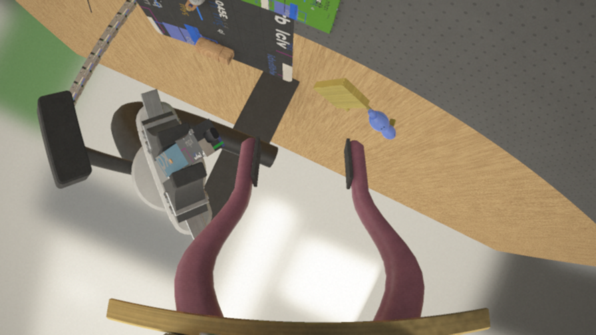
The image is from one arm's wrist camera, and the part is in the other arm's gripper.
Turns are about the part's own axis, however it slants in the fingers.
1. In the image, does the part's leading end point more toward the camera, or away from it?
Toward

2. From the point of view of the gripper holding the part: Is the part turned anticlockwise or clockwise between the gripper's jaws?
Clockwise

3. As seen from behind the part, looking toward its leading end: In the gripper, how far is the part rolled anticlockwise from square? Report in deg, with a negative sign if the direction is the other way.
-12
